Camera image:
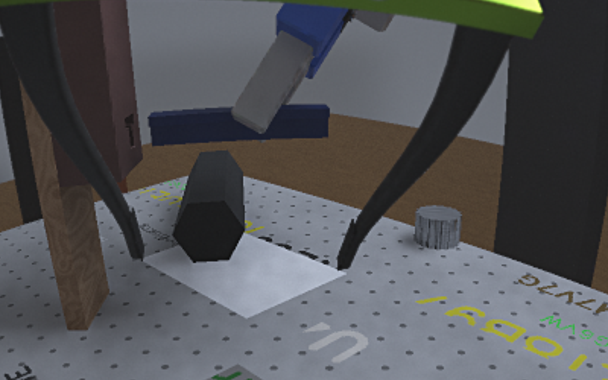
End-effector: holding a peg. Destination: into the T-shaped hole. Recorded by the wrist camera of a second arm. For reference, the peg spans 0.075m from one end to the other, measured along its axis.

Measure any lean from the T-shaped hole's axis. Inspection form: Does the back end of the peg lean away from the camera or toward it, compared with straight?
The back end leans 5° away from the camera.
